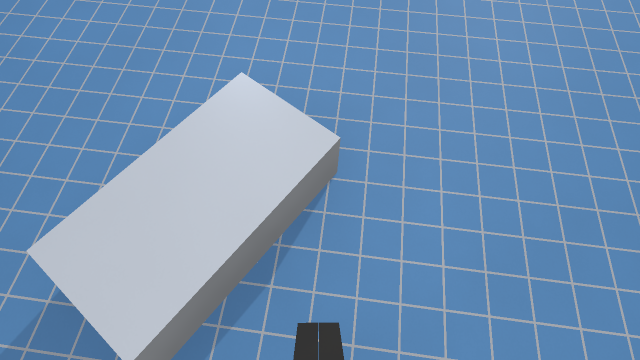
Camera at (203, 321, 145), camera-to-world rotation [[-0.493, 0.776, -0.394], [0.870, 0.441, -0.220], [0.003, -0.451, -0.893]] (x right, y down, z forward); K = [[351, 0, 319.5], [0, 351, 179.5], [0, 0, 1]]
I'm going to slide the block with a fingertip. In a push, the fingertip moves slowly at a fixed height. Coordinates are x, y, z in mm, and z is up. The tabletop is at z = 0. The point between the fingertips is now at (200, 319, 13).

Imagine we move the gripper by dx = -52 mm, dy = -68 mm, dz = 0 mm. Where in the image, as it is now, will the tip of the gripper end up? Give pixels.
(243, 149)

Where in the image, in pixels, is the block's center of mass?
(207, 205)

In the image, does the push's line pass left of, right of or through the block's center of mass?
Right of it

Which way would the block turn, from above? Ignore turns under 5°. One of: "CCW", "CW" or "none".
CCW
